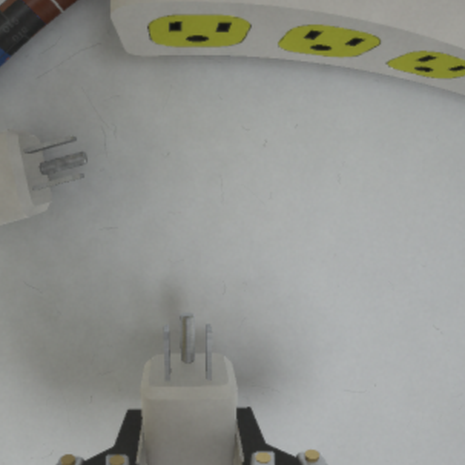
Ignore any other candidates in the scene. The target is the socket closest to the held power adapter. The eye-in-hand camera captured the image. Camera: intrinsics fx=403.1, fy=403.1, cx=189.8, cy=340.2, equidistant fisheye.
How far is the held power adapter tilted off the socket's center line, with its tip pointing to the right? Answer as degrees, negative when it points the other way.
0

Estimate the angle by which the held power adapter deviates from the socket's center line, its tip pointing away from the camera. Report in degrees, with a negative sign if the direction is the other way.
0

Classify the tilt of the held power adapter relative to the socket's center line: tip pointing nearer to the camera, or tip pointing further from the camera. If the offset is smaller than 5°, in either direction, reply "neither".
neither

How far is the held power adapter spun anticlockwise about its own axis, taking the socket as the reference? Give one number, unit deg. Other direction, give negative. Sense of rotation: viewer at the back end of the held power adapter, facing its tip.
1
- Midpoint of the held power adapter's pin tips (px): (187, 321)
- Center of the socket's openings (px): (198, 32)
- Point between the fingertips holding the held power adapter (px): (189, 430)
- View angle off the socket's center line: 71°
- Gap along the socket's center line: 86.1 mm
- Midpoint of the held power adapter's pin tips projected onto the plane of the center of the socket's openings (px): (182, 32)
